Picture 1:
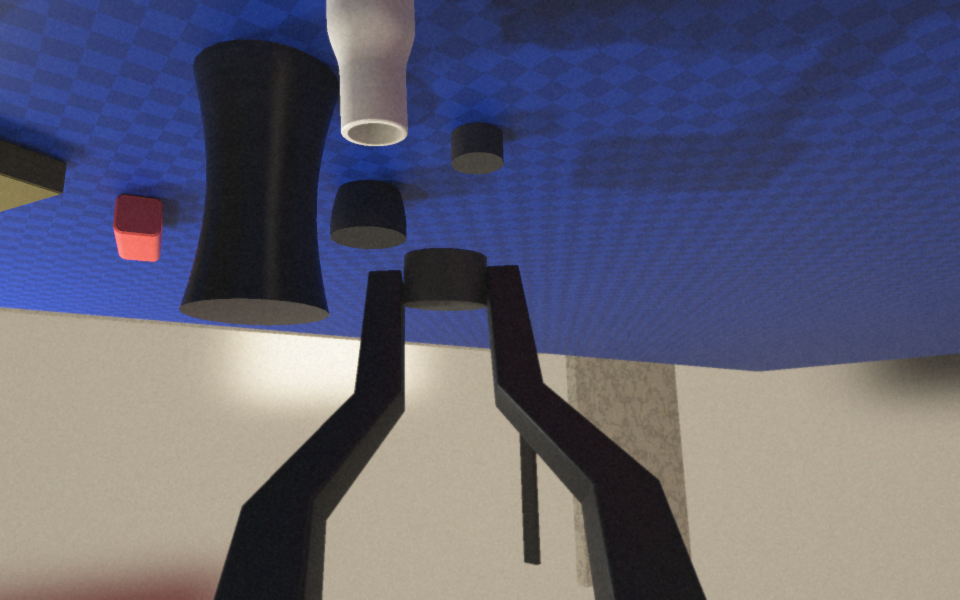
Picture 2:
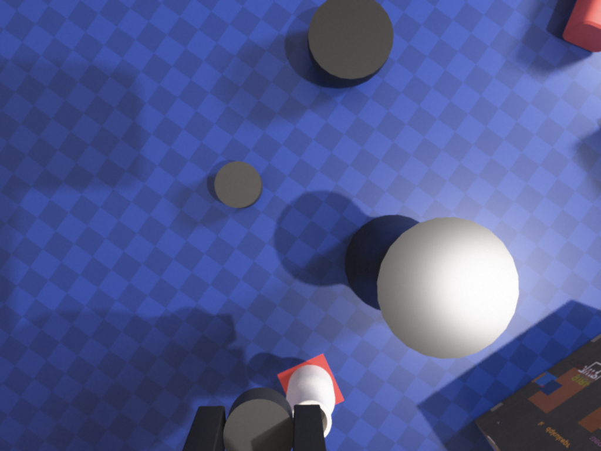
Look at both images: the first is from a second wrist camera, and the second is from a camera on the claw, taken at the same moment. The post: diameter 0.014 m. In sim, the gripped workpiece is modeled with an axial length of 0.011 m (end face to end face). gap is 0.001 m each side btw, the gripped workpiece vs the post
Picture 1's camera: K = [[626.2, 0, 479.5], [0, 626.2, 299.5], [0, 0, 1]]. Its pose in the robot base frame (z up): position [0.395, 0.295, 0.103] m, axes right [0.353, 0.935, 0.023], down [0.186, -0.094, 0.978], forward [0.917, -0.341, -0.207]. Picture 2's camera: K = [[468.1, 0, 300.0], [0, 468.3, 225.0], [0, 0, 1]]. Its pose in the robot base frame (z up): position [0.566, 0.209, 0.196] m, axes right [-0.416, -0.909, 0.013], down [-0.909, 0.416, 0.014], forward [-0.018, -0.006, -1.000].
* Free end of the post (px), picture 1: [374, 134]
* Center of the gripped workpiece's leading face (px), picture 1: [445, 256]
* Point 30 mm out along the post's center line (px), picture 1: [379, 273]
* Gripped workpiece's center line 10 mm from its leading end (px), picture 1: [444, 301]
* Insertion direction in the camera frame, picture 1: [-0.05, -0.99, 0.13]
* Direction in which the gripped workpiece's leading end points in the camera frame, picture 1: [0.01, -0.99, 0.13]
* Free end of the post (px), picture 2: [310, 421]
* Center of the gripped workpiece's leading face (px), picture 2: [260, 420]
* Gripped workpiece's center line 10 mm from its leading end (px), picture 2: [259, 433]
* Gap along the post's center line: 25 mm
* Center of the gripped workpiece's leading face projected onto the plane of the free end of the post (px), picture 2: [268, 393]
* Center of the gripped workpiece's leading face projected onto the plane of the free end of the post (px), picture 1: [440, 148]
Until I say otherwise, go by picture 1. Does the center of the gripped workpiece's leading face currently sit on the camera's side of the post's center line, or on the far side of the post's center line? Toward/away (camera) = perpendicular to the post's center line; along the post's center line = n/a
Far side
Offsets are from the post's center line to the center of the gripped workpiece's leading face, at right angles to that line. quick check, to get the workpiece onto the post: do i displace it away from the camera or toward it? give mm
toward the camera, 9 mm
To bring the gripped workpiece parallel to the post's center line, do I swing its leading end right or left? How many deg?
Left, 4°
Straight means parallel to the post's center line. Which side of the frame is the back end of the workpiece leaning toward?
Left
